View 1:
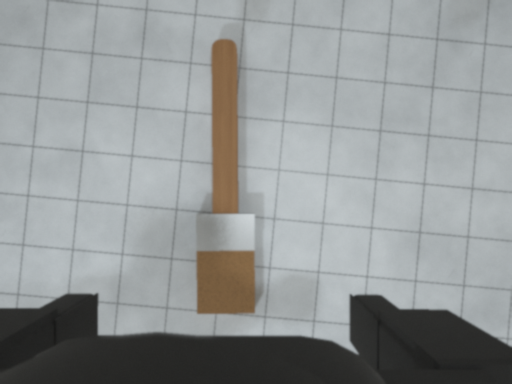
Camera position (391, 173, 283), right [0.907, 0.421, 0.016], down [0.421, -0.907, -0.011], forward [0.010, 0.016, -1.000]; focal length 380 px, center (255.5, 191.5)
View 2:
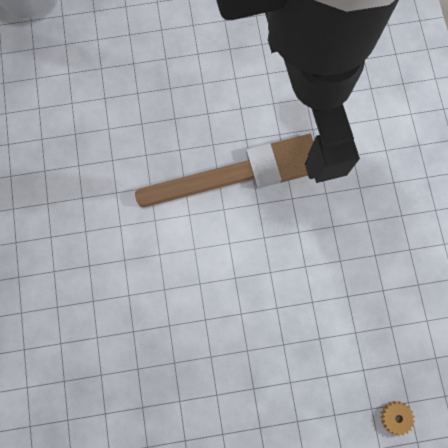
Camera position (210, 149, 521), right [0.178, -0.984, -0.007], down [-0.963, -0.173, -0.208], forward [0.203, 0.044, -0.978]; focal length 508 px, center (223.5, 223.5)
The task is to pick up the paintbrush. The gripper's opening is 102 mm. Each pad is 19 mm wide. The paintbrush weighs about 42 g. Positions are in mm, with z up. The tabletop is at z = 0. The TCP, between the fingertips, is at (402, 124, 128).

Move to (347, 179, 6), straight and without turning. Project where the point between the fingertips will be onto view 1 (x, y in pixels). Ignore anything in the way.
(199, 164)

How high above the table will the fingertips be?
6 mm

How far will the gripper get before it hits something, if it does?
All the way

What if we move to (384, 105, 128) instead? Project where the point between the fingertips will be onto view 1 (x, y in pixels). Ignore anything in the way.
(164, 341)

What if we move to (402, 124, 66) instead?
(231, 282)

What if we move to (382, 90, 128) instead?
(143, 372)

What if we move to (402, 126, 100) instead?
(230, 295)
